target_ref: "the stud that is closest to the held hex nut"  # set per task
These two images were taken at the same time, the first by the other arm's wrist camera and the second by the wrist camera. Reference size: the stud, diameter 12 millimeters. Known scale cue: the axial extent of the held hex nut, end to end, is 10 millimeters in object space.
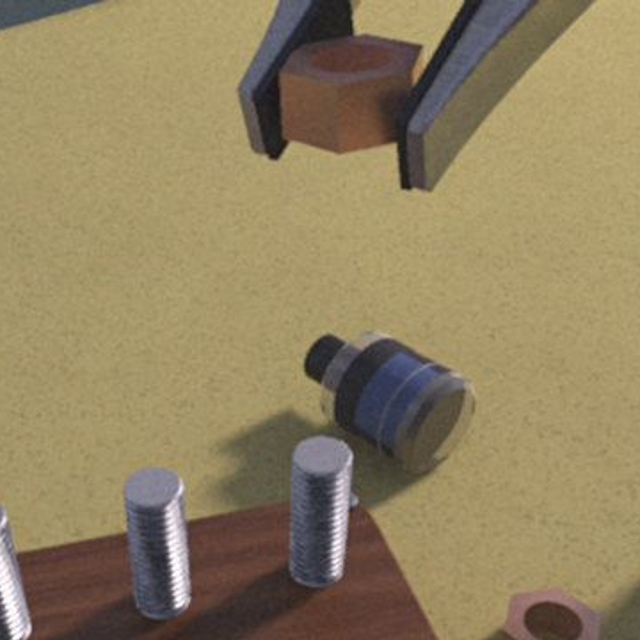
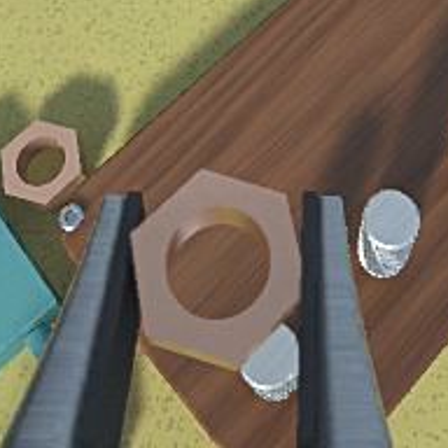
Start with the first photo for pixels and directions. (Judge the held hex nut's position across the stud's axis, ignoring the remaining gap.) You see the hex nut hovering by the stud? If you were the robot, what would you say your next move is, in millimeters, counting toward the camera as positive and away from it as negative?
-3.4 mm
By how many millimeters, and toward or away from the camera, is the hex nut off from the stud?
3.4 mm toward the camera.
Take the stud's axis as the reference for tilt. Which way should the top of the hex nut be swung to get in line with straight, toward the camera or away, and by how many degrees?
Toward the camera, 2°
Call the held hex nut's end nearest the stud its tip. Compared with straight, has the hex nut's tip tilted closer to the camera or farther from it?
Closer to the camera.
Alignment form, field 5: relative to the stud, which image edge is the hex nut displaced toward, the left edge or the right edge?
Right edge
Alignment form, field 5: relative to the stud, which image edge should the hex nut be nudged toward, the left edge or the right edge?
Left edge
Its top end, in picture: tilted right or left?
left
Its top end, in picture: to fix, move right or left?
right
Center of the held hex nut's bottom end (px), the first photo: [352, 126]
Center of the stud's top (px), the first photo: [322, 454]
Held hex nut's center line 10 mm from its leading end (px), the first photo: [352, 59]
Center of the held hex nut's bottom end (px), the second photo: [219, 275]
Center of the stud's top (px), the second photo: [268, 353]
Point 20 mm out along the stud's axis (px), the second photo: [262, 341]
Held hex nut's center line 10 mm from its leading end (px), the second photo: [218, 261]
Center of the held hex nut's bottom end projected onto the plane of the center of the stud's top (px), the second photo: [252, 339]
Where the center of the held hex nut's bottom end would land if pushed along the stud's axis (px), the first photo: [330, 465]
